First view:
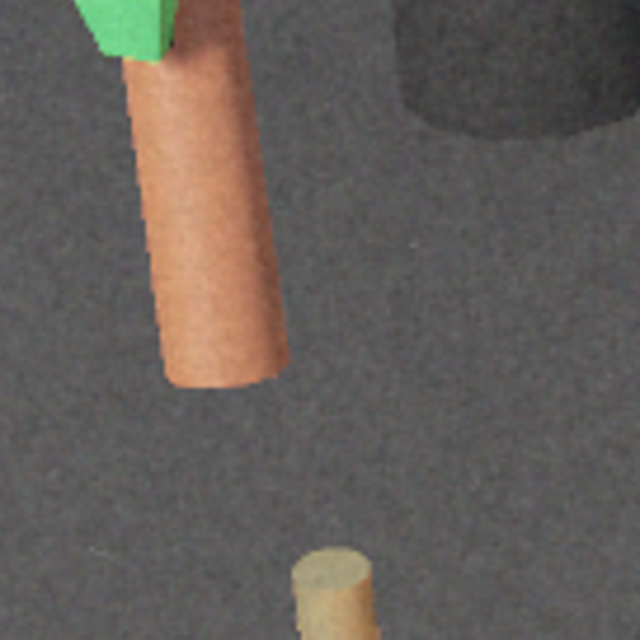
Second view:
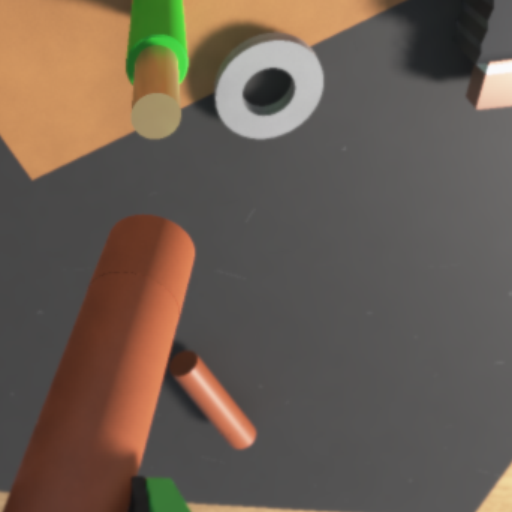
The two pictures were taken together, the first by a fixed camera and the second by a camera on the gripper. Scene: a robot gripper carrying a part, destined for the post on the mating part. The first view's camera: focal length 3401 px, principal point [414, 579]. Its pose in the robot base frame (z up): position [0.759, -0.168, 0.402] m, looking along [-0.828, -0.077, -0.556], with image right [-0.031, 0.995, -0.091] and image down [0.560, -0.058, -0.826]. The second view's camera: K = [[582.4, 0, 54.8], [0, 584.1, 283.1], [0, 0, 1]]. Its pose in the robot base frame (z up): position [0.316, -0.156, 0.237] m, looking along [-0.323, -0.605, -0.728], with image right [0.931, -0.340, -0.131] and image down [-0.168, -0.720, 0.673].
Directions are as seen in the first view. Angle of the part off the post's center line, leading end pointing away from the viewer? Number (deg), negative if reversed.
-13
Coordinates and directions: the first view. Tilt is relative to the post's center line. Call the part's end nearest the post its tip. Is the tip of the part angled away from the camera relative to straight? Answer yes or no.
no
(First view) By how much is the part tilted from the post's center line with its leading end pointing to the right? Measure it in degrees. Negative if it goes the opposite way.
0
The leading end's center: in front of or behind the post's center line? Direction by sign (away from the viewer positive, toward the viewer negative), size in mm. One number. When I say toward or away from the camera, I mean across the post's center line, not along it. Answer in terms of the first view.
5.6
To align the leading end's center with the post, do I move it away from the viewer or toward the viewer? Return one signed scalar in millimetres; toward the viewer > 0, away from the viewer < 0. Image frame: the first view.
5.6
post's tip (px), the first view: [331, 569]
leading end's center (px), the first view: [228, 369]
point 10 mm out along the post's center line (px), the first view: [324, 519]
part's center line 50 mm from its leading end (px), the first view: [185, 62]
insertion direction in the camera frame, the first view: [0.09, 0.83, 0.56]
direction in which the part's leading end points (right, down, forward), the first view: [0.11, 0.93, 0.36]
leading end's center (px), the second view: [150, 247]
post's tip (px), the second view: [155, 116]
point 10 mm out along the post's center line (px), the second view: [155, 135]
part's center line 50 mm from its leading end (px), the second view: [87, 442]
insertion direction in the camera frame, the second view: [0.13, -0.67, 0.73]
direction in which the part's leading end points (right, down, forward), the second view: [0.32, -0.71, 0.62]
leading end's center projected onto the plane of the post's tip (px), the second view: [152, 162]
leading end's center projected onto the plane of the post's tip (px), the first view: [255, 561]
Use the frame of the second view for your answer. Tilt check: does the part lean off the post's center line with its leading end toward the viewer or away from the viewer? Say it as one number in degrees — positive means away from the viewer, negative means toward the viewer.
-5
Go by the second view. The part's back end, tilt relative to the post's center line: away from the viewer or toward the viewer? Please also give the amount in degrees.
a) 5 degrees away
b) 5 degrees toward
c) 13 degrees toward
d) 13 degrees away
a
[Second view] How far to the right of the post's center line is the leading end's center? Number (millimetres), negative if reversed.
-0.7
